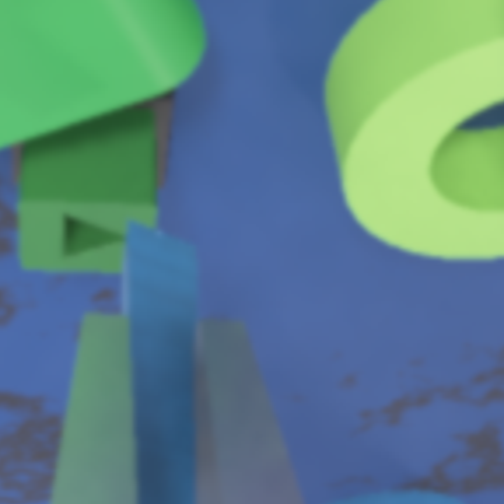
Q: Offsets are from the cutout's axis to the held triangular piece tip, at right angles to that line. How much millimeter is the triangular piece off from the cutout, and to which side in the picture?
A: 6.9 mm to the right

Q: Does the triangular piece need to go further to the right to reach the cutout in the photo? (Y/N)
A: N

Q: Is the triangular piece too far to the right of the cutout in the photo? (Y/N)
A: Y

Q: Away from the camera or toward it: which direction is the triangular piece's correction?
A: Away from the camera.

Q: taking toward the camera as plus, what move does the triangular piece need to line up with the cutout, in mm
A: -14.4 mm

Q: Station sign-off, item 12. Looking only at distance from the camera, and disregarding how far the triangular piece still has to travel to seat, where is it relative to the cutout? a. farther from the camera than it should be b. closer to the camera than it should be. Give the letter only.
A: b
